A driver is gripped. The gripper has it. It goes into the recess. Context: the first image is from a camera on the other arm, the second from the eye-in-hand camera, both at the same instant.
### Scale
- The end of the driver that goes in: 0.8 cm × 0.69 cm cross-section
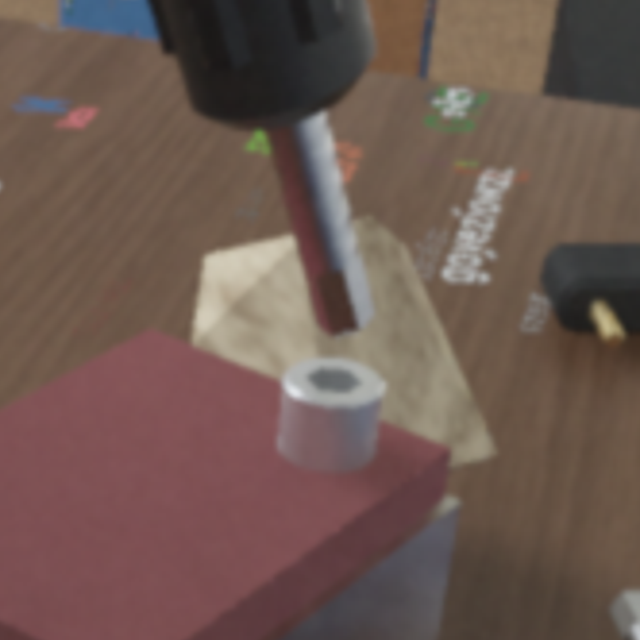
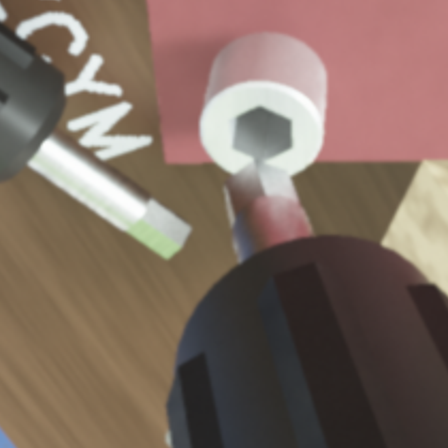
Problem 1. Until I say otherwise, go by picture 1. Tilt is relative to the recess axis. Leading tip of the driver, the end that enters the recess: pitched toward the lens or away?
Away
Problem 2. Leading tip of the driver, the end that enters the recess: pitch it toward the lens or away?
Toward the lens
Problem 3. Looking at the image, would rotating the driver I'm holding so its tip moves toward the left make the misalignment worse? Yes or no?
No
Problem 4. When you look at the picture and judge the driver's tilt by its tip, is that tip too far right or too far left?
The tip is too far right.
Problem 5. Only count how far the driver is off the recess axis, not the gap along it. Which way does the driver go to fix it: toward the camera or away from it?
Toward the camera, 1.6 mm.
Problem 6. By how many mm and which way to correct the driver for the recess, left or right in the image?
0.9 mm left
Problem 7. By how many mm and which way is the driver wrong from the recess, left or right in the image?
0.9 mm right
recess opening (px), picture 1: (334, 380)
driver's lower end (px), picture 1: (346, 323)
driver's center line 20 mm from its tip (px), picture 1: (312, 189)
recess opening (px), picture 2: (261, 134)
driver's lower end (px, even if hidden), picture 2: (256, 190)
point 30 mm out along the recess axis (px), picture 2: (234, 325)
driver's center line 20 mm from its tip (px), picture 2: (285, 276)
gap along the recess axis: 0.77 cm
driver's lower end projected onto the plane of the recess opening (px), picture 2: (262, 147)
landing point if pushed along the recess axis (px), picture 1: (340, 375)
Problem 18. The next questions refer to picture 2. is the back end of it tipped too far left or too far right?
right
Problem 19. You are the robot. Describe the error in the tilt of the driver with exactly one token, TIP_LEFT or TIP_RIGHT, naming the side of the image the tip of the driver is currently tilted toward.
TIP_LEFT
